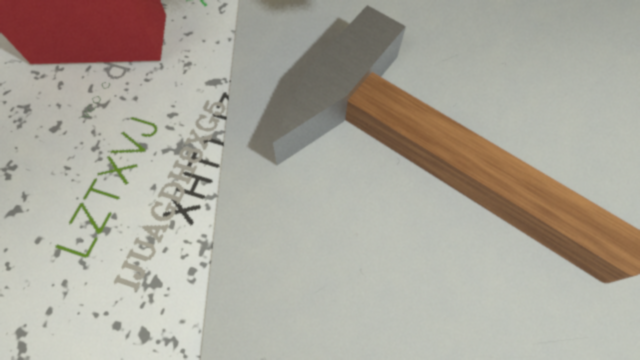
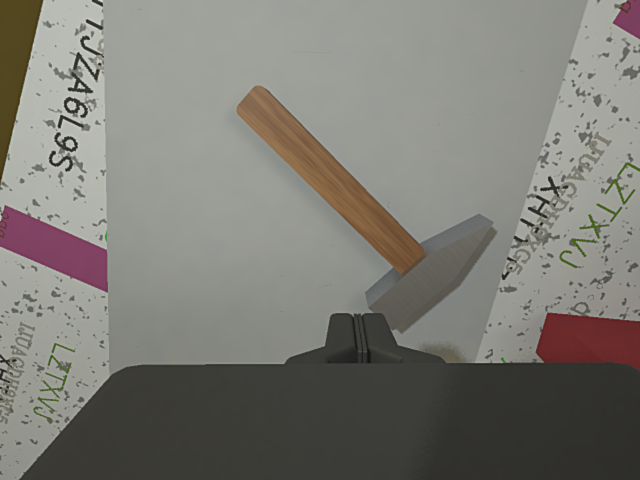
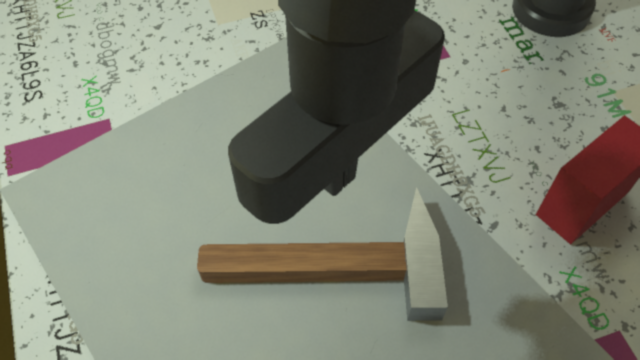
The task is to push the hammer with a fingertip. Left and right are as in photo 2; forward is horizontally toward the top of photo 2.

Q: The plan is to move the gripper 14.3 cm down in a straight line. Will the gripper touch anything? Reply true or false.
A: false
